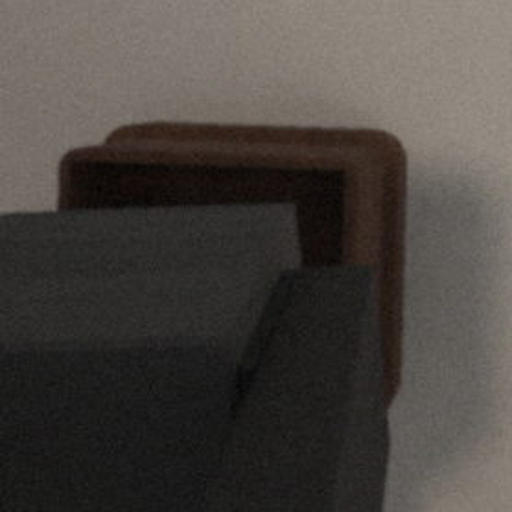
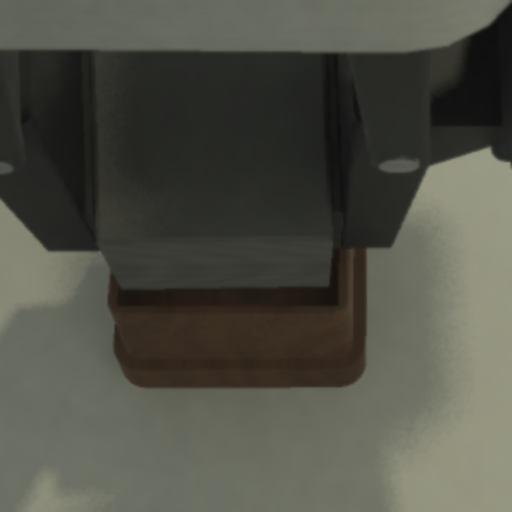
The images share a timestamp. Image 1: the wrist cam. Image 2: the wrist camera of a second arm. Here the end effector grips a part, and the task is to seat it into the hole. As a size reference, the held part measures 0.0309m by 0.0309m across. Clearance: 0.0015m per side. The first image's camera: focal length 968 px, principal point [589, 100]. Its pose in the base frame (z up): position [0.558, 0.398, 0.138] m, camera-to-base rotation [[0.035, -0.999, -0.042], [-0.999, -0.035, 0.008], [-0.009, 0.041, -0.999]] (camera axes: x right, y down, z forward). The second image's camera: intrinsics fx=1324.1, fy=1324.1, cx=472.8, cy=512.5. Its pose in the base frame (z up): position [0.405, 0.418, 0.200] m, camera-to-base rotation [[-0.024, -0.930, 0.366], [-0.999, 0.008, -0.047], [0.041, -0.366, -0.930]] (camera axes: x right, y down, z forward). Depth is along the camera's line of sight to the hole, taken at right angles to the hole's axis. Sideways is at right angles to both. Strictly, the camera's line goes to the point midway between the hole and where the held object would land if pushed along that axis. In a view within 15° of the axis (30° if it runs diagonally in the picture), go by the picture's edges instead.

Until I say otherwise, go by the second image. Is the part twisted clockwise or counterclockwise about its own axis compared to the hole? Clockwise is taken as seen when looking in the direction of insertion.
counterclockwise
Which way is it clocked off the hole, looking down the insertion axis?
Counterclockwise
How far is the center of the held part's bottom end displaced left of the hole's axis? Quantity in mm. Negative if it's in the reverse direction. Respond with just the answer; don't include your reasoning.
1
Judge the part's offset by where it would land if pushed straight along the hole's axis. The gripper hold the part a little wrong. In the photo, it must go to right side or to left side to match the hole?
Right side
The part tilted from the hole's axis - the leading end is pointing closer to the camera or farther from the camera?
farther
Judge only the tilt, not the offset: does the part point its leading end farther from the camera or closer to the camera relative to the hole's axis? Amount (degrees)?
farther, 18°
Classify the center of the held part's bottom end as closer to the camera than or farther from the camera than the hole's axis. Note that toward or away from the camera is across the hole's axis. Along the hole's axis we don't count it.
closer
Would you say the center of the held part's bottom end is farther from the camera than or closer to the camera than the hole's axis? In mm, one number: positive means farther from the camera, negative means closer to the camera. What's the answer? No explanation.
-1
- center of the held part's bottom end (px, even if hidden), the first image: [173, 326]
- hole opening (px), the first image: [204, 302]
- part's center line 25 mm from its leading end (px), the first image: [80, 479]
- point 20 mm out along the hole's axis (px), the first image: [125, 350]
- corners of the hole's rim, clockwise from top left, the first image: [69, 160], [345, 170], [338, 442], [65, 431]
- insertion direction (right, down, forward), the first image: [0.01, -0.04, 1.00]
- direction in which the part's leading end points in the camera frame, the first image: [-0.06, -0.34, 0.94]
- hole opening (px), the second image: [232, 212]
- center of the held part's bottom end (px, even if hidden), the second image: [223, 189]
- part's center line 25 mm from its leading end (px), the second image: [212, 131]
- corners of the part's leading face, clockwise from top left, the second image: [120, 93], [317, 94], [324, 283], [126, 286]
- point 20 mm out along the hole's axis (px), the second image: [214, 133]
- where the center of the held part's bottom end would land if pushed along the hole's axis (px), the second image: [229, 217]
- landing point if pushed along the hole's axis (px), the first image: [200, 309]
